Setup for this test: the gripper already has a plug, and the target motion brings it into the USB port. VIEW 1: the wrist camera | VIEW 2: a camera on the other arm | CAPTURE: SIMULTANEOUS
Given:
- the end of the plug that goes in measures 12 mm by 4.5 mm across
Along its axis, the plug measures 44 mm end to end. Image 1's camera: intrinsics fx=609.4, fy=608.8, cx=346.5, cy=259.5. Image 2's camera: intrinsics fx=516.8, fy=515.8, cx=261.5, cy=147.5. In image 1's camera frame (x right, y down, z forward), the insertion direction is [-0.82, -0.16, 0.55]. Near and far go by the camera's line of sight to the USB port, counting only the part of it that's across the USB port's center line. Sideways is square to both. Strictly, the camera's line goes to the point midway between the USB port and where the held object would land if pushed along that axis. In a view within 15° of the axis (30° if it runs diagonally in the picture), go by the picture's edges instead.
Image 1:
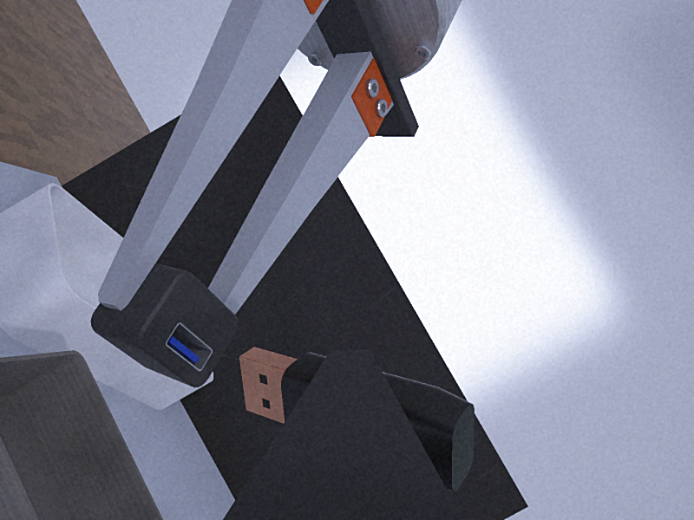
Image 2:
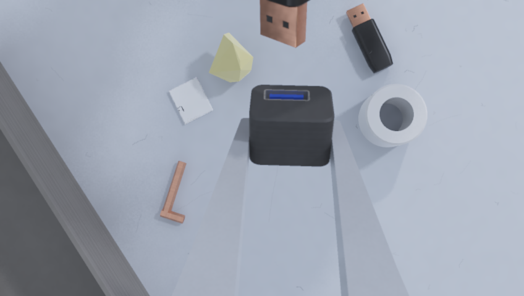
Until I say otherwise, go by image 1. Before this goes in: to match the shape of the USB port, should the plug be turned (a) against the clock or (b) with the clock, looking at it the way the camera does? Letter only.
a

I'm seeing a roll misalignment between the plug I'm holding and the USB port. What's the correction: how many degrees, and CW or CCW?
36.6° CCW

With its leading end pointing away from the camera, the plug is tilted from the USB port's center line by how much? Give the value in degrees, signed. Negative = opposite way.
-1.4

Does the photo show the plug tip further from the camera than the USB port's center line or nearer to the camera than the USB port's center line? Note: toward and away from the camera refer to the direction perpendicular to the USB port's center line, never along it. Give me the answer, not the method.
further

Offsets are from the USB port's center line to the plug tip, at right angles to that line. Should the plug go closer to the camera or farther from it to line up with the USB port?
Closer

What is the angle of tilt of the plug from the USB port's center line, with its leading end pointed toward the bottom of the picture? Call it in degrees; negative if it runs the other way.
+1.9

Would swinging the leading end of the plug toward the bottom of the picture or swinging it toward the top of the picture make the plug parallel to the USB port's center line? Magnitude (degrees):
up, 1.9°

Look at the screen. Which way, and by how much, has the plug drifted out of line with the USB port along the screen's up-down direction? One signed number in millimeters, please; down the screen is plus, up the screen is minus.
+1.7 mm

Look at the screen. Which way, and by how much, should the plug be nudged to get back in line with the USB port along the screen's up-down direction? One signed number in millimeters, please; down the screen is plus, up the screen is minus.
-1.7 mm

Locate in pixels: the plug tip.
(249, 378)

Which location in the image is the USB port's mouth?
(189, 347)

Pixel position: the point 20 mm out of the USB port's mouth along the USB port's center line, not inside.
(260, 373)

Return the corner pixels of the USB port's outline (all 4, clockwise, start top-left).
(179, 323), (211, 351), (200, 370), (166, 343)

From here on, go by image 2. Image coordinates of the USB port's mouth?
(286, 95)

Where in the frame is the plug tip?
(282, 38)

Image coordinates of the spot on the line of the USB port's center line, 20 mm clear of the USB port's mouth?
(289, 29)

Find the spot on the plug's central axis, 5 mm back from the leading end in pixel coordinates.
(282, 21)

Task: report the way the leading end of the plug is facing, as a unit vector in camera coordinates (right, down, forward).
[0.01, 0.76, 0.65]

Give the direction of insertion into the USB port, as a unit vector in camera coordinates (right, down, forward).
[0.00, 0.79, 0.62]

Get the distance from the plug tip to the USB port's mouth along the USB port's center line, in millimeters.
16.8 mm

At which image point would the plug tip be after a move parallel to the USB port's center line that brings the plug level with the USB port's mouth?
(280, 92)

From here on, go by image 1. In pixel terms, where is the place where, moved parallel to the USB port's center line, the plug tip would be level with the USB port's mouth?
(191, 356)
